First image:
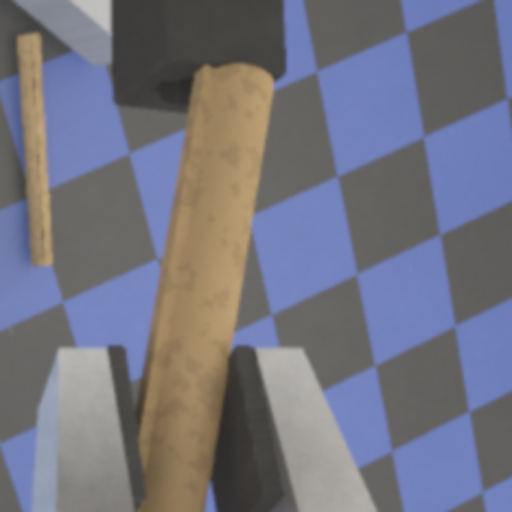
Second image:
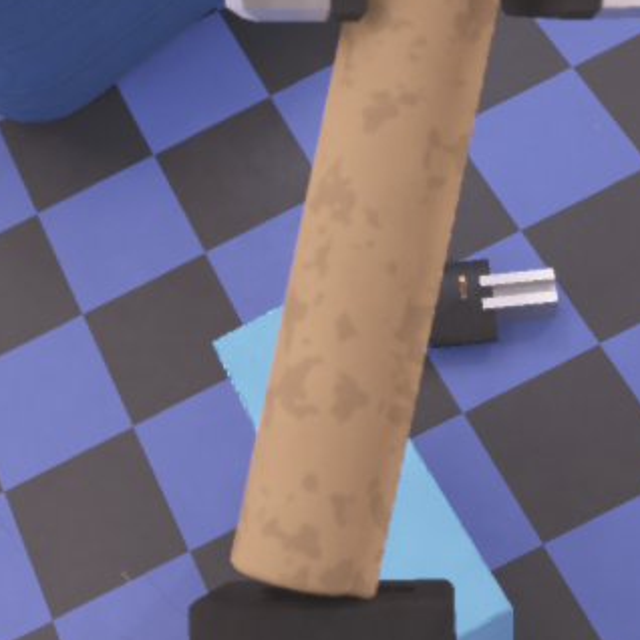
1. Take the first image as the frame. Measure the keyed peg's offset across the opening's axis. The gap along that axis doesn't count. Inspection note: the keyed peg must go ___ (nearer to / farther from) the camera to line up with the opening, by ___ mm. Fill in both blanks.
Farther from, 4.2 mm
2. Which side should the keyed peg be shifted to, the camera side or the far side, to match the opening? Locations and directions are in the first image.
The far side, 4.2 mm.
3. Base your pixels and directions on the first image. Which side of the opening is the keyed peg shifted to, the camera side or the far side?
The camera side, 4.2 mm.
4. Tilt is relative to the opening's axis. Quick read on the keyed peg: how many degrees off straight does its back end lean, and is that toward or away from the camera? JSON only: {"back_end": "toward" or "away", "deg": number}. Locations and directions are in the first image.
{"back_end": "toward", "deg": 10}
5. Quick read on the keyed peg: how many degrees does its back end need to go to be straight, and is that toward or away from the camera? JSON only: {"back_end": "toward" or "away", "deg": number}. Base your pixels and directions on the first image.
{"back_end": "away", "deg": 10}
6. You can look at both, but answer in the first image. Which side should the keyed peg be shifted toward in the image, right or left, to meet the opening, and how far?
Left, 4.8 mm
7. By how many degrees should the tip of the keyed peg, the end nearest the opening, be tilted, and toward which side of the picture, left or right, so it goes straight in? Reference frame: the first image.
10° to the left
